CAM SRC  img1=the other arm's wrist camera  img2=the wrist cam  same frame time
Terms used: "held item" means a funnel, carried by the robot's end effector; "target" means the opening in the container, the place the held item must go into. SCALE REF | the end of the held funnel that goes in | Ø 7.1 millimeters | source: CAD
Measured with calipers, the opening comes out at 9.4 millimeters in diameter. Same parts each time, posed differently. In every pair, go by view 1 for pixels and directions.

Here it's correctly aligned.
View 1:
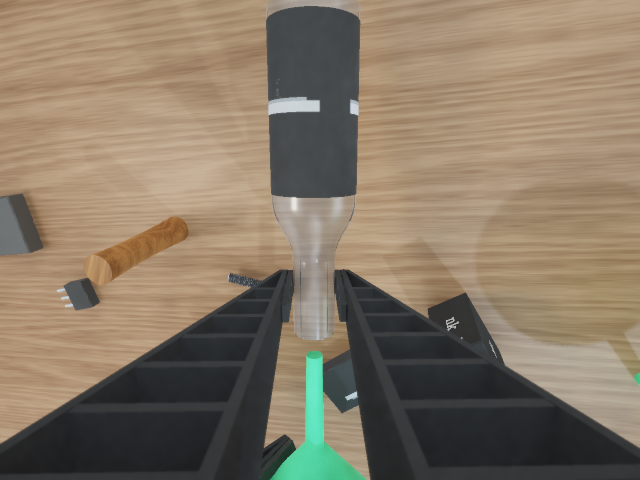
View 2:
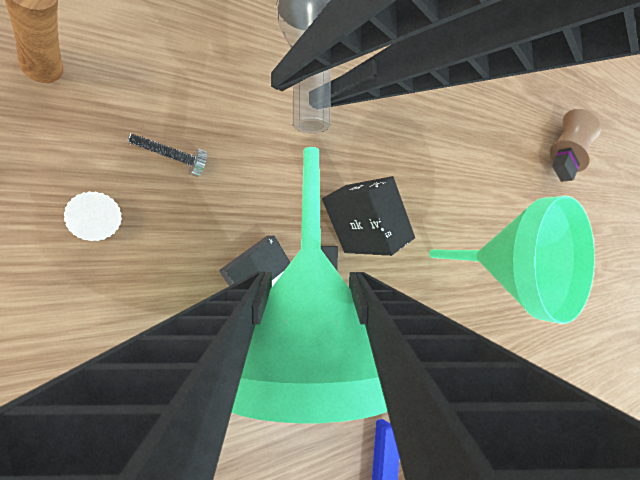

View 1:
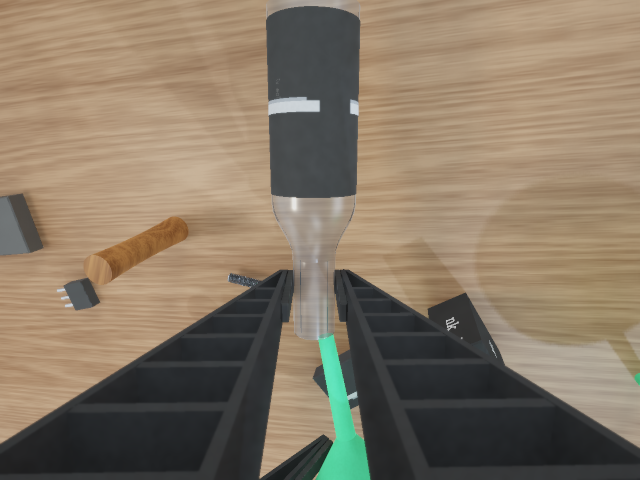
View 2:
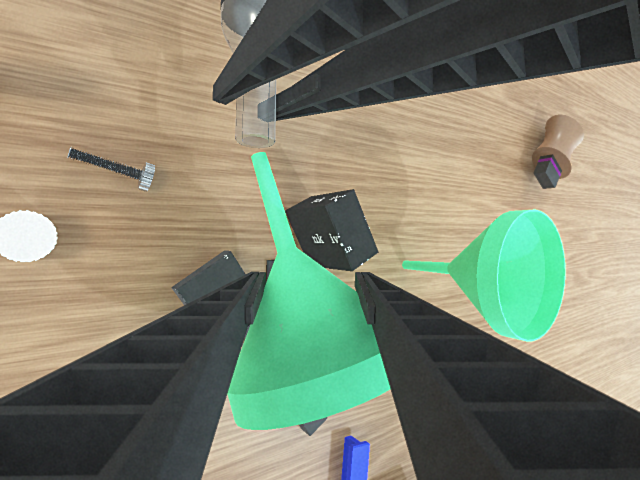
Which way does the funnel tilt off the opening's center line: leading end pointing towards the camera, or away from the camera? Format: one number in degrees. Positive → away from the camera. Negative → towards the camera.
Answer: 13
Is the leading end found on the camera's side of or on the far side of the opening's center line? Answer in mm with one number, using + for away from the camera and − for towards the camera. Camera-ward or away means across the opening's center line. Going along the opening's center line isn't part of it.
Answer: 3.3
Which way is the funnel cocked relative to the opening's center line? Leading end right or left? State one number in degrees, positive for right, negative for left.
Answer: -12

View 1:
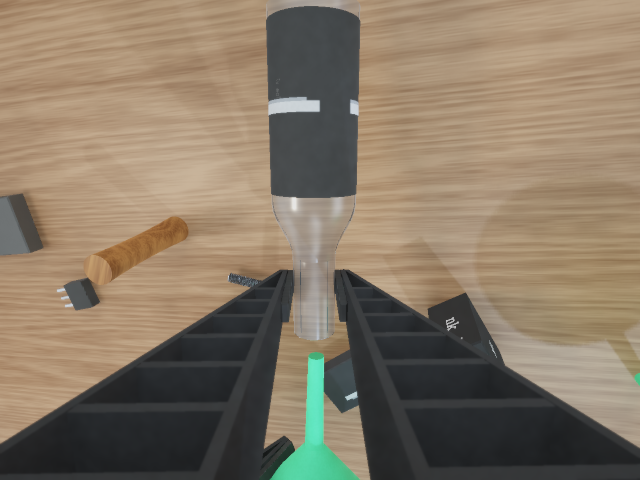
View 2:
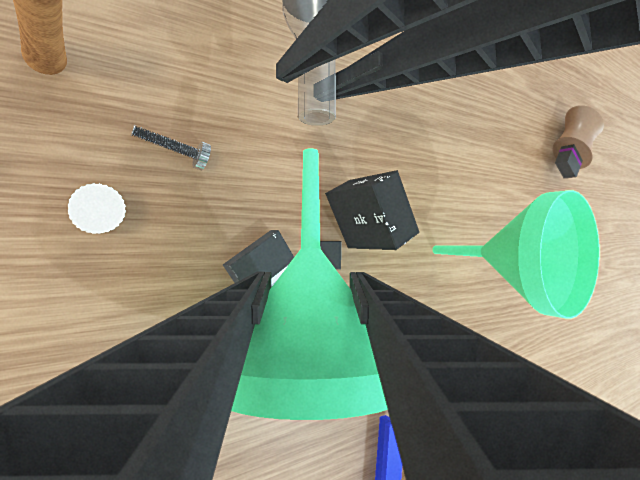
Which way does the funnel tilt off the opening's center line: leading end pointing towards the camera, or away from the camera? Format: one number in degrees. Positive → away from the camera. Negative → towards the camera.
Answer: 2
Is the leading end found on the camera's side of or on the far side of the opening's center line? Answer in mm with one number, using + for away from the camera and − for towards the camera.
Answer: 3.7
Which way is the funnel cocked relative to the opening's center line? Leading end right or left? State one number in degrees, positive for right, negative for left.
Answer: 1

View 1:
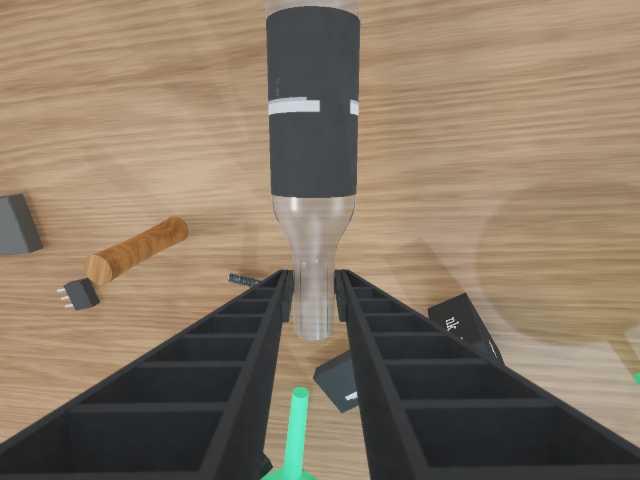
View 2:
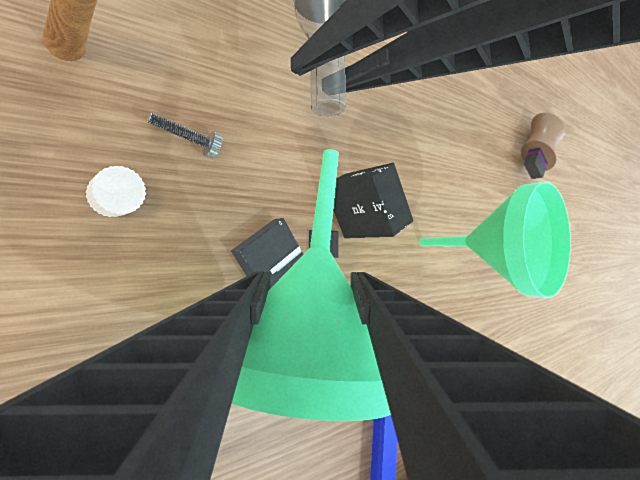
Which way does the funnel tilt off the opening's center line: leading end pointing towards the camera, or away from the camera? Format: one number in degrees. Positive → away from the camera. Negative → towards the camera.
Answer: -5
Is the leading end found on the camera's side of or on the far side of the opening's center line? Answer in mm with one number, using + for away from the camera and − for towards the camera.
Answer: -4.3
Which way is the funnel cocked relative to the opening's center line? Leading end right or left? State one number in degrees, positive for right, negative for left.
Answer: 6

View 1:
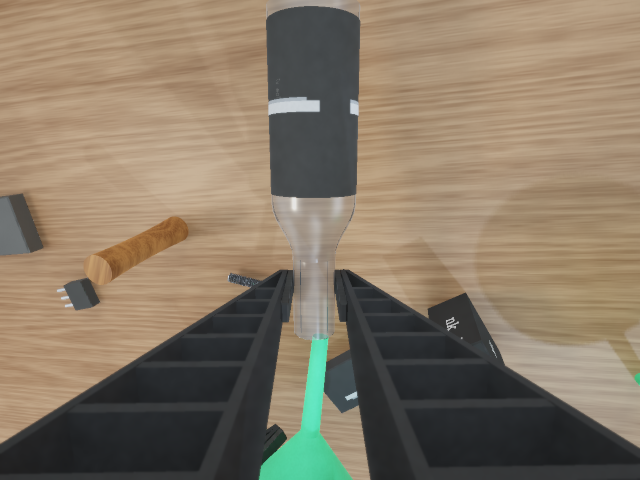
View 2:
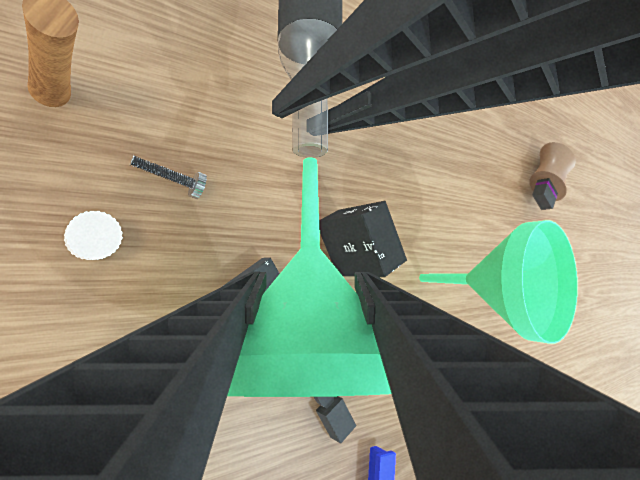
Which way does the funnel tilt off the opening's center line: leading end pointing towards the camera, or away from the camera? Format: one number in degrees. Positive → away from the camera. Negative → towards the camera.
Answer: 6
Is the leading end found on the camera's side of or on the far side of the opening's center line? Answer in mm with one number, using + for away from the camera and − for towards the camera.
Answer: 2.0
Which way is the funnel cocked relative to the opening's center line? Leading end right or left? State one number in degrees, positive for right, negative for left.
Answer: 6

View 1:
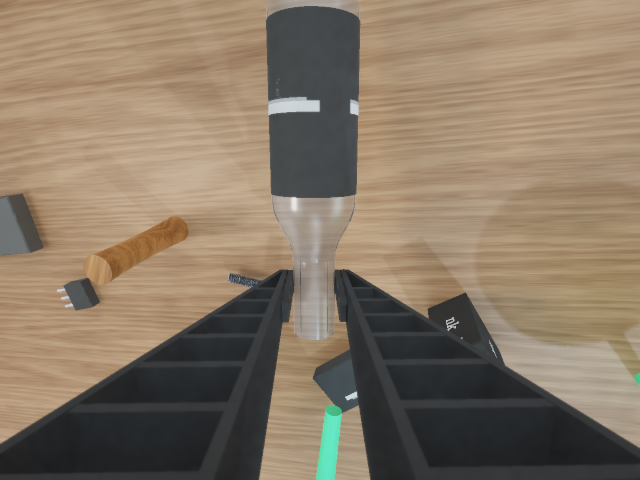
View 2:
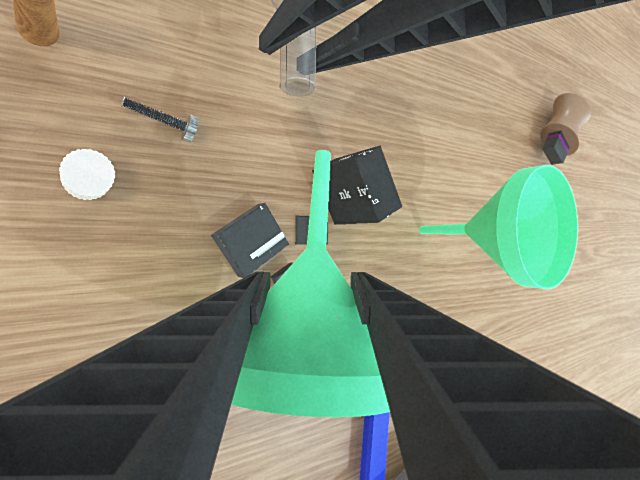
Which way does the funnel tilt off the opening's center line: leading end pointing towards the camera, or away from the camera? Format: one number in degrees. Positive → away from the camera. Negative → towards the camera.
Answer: 0
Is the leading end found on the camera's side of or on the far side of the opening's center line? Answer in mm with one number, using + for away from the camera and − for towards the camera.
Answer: -7.1
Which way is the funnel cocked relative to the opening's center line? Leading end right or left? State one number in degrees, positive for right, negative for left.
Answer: 6
